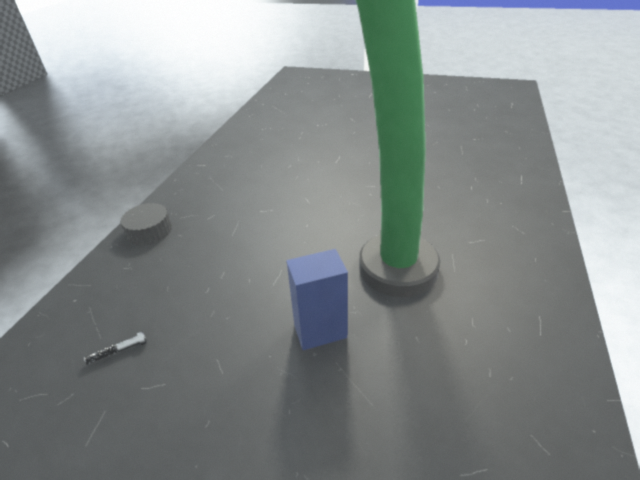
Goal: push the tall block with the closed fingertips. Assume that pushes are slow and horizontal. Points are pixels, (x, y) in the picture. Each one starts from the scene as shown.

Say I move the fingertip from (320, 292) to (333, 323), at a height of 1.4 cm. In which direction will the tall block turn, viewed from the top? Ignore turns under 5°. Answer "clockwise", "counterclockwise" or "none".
clockwise

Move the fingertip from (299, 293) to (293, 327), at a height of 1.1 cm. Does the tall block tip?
No

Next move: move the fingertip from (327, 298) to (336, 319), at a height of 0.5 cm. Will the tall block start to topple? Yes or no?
No
